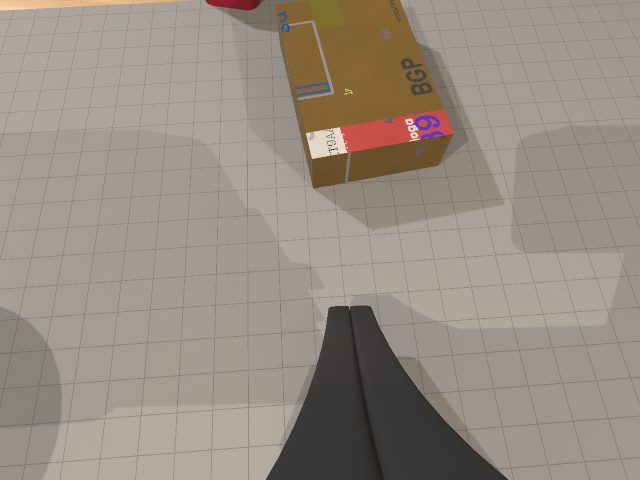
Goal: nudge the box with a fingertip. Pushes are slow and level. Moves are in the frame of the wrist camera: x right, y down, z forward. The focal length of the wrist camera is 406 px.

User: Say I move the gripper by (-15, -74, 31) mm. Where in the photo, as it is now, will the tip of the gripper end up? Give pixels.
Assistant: (307, 114)

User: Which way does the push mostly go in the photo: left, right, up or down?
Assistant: up

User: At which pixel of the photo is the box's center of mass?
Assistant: (355, 83)

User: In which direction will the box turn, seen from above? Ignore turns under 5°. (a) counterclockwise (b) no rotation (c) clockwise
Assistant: c
